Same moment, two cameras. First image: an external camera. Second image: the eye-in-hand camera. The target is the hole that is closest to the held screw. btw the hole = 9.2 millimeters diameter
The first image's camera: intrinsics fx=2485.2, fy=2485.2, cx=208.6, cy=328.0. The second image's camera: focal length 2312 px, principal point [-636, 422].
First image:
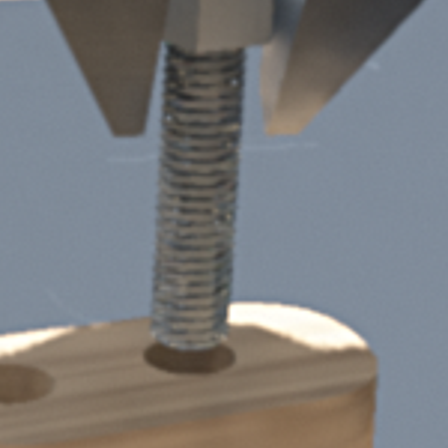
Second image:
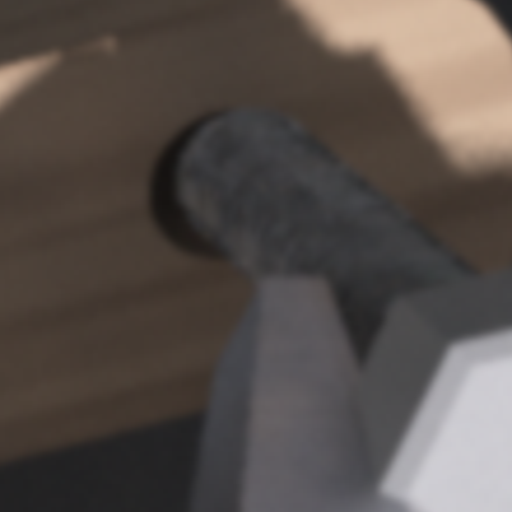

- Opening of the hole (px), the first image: [189, 356]
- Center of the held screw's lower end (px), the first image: [189, 332]
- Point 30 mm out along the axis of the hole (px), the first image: [199, 62]
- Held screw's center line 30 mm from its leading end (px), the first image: [205, 46]
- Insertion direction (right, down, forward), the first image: [-0.03, 0.92, 0.39]
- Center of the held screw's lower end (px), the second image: [242, 170]
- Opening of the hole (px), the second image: [226, 185]
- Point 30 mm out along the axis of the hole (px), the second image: [445, 345]
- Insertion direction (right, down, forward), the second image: [0.00, -0.35, 0.94]
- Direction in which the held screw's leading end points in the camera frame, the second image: [-0.01, -0.42, 0.91]
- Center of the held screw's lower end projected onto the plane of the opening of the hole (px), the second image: [230, 162]
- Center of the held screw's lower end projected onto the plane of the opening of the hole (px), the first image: [188, 350]
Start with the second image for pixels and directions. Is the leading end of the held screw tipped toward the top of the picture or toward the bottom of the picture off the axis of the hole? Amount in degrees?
Up, 5°
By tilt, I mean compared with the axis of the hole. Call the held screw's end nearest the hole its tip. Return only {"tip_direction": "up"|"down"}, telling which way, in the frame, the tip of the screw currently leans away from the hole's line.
{"tip_direction": "up"}
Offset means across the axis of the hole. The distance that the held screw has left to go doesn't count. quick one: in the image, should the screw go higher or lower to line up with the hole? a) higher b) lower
b
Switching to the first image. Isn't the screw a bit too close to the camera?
No
